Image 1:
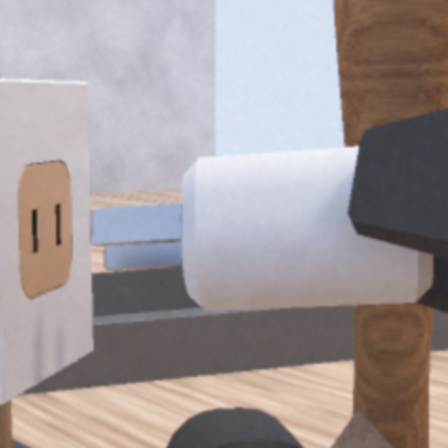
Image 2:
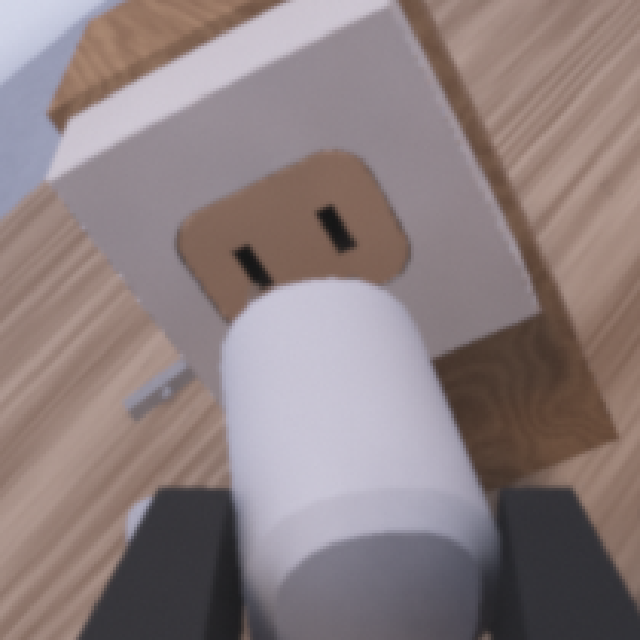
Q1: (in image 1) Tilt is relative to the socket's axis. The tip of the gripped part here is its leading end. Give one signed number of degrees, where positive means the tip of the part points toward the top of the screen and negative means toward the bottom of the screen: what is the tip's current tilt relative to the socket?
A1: -3
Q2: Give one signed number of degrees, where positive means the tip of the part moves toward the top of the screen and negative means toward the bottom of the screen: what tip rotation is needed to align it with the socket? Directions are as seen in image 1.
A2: 3
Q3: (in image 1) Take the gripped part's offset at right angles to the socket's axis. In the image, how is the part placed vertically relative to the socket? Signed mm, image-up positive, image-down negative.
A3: -2.3 mm
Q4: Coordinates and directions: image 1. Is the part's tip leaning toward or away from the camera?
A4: It's leaning toward the camera.
